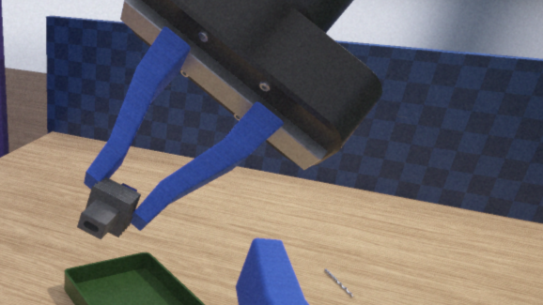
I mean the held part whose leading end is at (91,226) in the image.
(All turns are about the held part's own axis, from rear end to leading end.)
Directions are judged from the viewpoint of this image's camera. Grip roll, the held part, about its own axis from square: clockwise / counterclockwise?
counterclockwise
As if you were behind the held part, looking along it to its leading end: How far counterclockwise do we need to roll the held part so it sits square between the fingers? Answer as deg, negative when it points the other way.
16
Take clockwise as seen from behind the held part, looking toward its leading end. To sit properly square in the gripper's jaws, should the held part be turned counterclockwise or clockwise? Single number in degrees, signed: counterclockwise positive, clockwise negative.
16
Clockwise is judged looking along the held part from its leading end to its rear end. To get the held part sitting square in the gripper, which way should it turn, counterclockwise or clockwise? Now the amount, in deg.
clockwise, 16°
